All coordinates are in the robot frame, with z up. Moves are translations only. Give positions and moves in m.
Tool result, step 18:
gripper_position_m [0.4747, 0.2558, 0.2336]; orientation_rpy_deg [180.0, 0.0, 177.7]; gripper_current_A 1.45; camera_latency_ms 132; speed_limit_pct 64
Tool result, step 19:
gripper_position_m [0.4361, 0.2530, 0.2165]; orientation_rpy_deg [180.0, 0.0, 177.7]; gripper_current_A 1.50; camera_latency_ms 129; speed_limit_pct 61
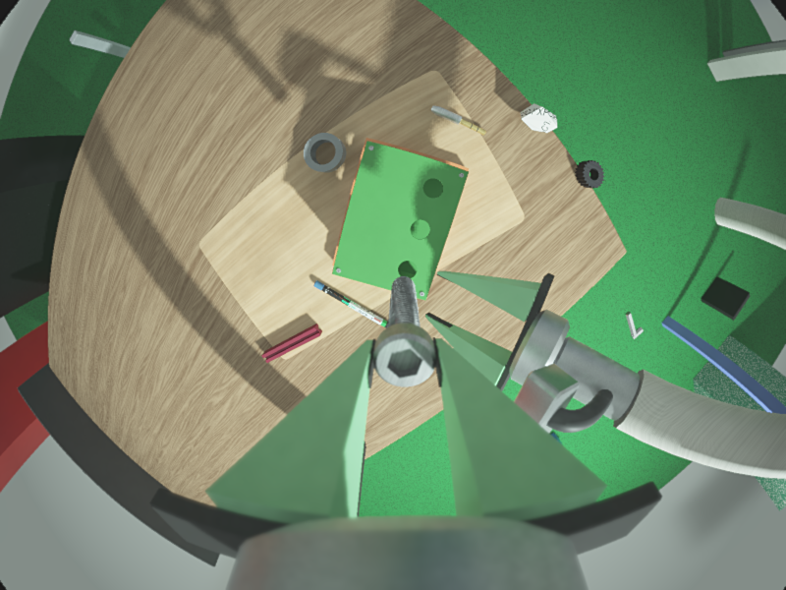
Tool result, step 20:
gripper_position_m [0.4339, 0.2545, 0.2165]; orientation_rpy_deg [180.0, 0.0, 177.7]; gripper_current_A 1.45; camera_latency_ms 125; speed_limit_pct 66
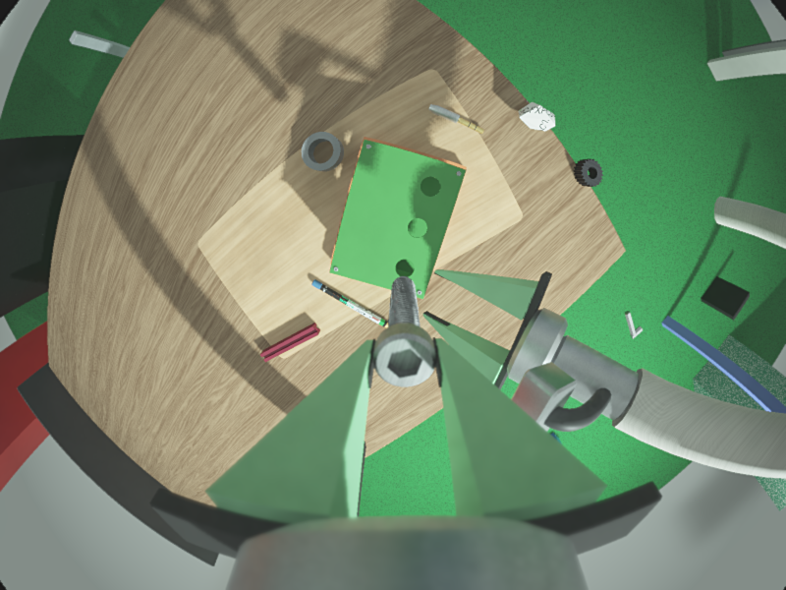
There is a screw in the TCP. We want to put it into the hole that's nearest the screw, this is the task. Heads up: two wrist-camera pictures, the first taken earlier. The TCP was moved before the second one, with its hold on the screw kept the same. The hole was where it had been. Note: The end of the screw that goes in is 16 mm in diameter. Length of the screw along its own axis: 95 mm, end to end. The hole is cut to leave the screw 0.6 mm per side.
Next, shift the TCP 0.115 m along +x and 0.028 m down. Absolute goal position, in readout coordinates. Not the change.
[0.5489, 0.2545, 0.1885]
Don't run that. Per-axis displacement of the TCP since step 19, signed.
[-0.0022, 0.0015, 0.0000]
